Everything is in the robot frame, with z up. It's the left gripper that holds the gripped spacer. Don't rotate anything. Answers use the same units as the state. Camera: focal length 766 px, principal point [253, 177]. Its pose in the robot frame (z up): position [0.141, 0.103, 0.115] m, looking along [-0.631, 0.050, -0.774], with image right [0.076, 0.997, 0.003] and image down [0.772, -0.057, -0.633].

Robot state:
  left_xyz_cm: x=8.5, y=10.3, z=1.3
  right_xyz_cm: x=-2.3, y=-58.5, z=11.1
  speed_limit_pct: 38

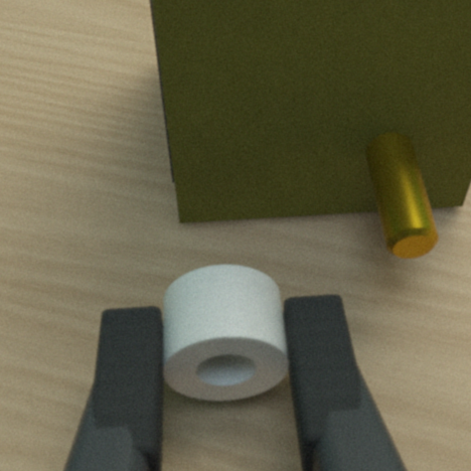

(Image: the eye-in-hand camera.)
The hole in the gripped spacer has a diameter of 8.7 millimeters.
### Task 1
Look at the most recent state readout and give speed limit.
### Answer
38%

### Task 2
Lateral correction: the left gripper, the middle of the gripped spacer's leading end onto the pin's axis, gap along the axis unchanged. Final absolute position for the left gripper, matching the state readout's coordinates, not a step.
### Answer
x=8.5, y=13.2, z=2.0

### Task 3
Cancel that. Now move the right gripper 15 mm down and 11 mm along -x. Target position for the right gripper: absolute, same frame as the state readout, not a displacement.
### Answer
x=-3.4, y=-58.5, z=9.6
